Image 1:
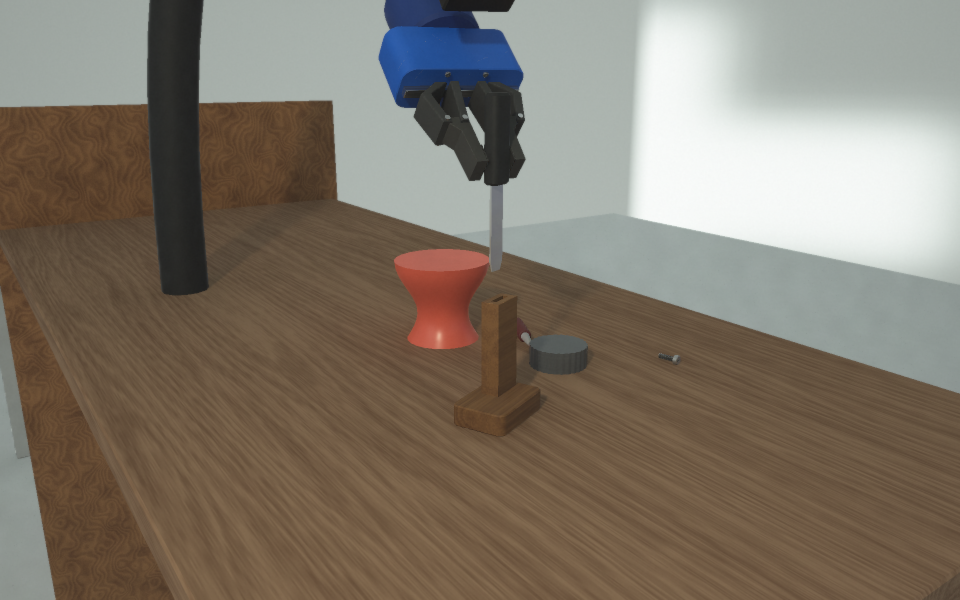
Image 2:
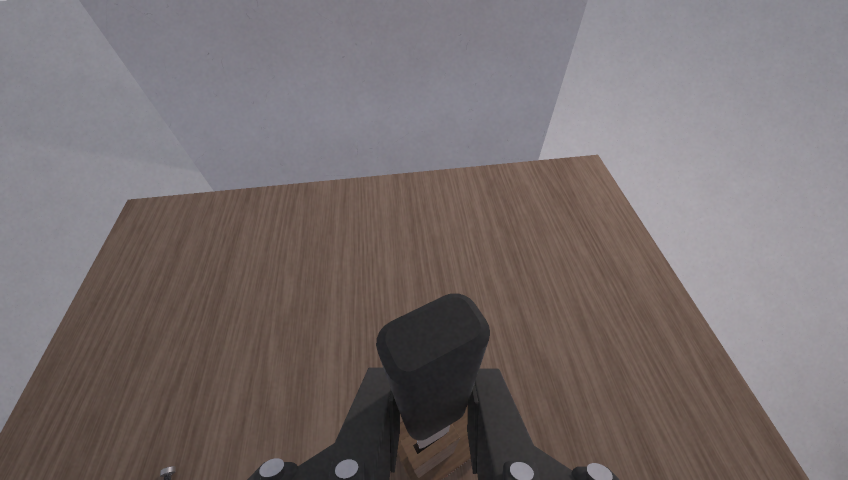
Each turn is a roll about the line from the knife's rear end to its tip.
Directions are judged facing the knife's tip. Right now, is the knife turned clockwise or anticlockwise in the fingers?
clockwise

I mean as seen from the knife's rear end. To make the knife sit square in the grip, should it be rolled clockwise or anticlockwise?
clockwise

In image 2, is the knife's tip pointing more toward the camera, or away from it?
away
